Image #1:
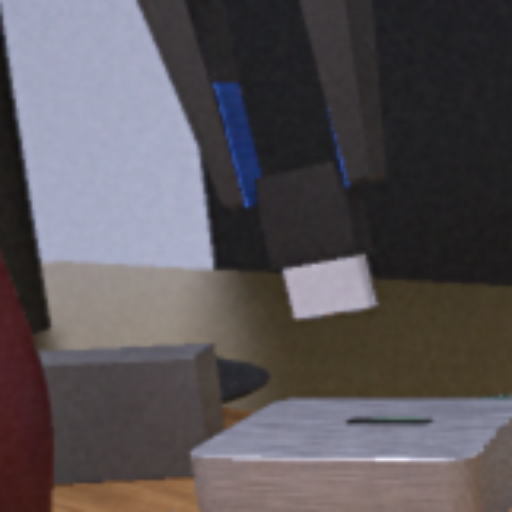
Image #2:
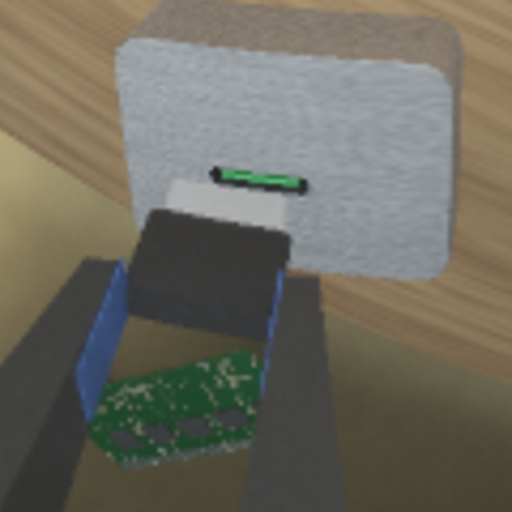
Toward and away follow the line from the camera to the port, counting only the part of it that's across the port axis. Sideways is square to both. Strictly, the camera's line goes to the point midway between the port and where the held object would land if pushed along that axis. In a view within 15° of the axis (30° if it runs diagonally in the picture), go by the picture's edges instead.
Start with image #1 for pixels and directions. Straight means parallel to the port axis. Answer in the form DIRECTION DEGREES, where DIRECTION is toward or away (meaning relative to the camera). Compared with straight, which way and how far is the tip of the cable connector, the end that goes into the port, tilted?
toward 3
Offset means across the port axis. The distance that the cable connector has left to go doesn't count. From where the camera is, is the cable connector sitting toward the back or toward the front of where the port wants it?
front
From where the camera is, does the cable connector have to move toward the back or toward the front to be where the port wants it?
back
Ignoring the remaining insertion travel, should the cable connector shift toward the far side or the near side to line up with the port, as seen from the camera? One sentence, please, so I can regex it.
It should shift toward the far side.
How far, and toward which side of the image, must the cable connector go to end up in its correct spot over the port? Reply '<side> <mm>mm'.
right 10.3mm
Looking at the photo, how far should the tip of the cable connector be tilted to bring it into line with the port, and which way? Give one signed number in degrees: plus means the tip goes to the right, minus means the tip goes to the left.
-8°
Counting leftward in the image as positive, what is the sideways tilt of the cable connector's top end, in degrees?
8°
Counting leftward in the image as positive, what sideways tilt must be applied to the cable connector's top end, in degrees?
-8°
